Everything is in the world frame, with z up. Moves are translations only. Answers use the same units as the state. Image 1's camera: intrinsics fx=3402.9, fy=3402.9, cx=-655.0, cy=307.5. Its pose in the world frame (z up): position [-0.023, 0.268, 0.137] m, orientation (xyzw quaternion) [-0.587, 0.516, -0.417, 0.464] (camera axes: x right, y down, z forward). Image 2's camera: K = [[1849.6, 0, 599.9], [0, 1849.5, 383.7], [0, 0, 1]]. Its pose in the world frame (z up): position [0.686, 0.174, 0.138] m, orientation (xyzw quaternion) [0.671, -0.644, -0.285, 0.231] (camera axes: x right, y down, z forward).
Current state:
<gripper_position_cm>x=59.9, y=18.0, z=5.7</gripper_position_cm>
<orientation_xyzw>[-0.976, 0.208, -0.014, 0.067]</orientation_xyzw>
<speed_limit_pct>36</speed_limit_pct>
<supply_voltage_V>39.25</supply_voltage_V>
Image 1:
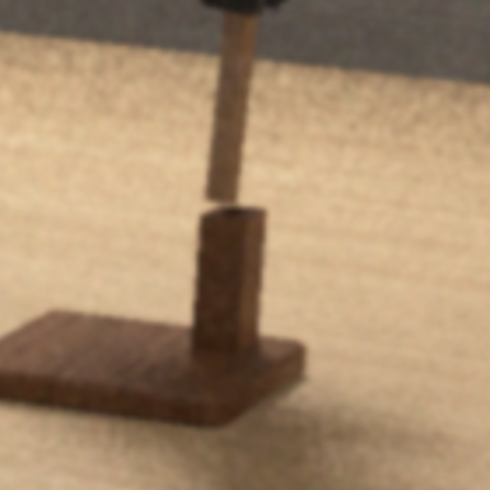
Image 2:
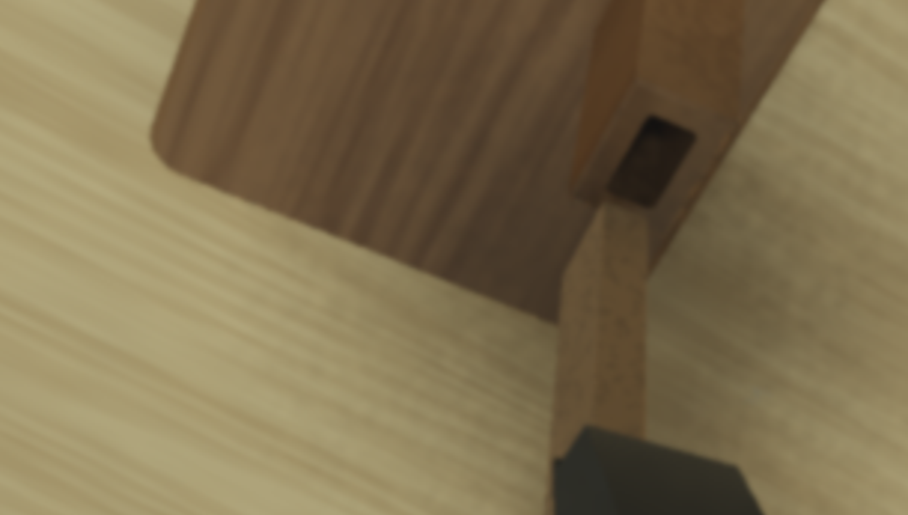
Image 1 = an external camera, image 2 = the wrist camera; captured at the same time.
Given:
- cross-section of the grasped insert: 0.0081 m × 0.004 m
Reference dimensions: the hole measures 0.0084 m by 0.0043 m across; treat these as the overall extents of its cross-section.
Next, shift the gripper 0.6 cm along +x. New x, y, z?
x=60.5, y=18.0, z=5.7
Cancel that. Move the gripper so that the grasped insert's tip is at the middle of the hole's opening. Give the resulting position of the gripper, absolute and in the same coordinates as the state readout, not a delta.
x=60.5, y=17.7, z=5.4
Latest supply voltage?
39.25 V
